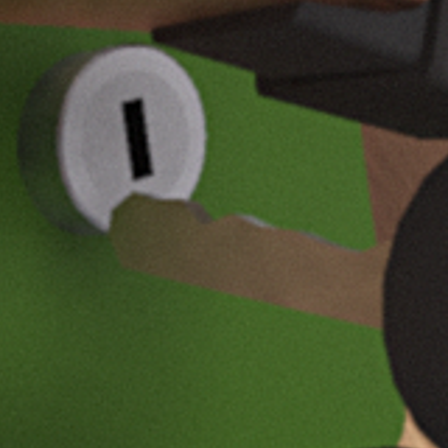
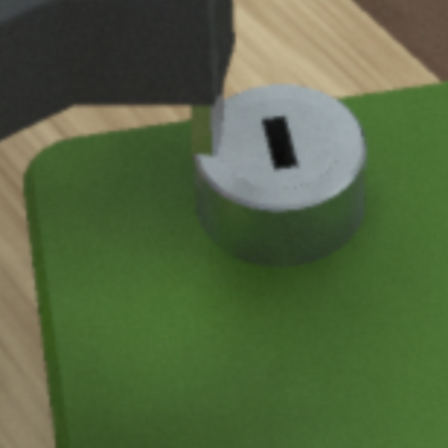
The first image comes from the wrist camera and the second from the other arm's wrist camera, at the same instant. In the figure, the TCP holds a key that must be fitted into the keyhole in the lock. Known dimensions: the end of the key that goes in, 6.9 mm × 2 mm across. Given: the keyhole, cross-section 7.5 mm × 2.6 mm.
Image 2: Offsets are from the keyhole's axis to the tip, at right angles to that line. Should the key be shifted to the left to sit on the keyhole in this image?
No
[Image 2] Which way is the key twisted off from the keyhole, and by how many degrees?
Clockwise, 21°
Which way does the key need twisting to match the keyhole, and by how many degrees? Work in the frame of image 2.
Counterclockwise, 21°
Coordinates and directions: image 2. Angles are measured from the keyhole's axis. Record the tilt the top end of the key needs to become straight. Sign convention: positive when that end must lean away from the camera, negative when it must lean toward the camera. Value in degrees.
5°
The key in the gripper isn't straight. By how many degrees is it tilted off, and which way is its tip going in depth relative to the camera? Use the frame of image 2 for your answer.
5°, tip away from the camera
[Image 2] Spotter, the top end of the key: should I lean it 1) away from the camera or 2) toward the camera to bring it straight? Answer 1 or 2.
1
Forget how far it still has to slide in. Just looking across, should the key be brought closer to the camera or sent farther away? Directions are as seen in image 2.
farther away
